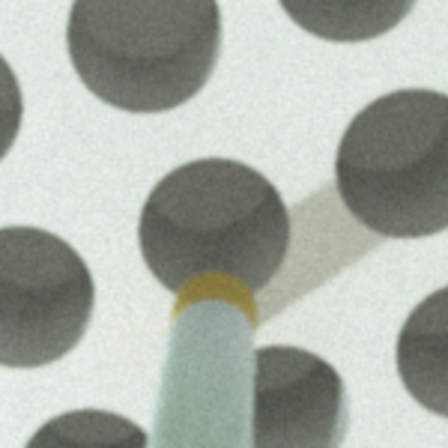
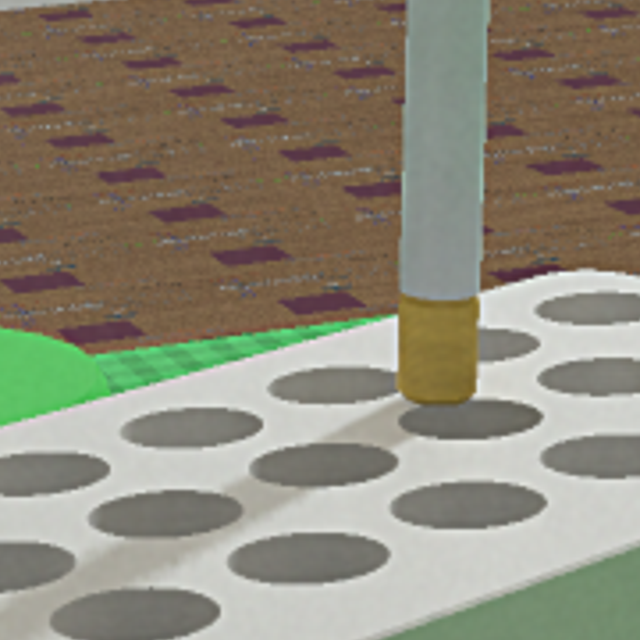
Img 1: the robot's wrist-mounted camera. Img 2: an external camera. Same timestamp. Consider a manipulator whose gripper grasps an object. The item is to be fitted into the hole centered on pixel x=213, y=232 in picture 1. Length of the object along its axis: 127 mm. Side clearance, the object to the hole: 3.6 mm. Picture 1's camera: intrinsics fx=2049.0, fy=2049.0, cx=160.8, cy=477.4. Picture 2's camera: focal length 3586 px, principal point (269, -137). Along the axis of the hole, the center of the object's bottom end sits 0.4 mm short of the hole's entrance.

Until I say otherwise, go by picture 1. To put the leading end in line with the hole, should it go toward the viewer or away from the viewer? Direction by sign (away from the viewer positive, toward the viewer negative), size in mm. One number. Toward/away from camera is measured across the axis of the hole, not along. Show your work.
Picture 1: leading end at (214, 310), hole at (213, 232)
Picture 2: leading end at (436, 397), hole at (470, 419)
Let g be the gap along the axis, d the offset away from picture 1's camera, and s the offset to the right in picture 1
s ≈ -0.8 mm
In picture 1 it looks 8.4 mm out along the axis: 0.27 g + 0.96 d + 0.01 s = 8.4
In picture 2 it looks 2.6 mm out along the axis: 0.96 g + 0.24 d - 0.14 s = 2.6
Solving: g = 0.4 mm, d = 8.6 mm
Answer: -8.6
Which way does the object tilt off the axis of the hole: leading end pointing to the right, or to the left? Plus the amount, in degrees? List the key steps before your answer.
Leading end at (214, 310)
30 mm back along its center line: (205, 393)
If it were straight, that would be at (224, 405)
The difference has a component of 17.5 px to the left
At about 10.44 px/mm, that's 17.5 / 10.44 = 1.7 mm
Its tail end leans asin(1.7 / 30) = 3° that way, so its leading end points to the right
Answer: right, 3°
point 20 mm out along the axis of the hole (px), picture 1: (220, 286)
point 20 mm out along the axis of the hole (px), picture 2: (462, 244)
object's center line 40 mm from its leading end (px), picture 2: (446, 53)
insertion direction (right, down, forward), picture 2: [0.05, 0.99, 0.13]
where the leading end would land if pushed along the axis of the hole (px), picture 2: (436, 401)
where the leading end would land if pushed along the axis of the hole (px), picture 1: (214, 309)
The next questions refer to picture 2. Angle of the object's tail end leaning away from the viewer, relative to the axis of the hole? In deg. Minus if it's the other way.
-1
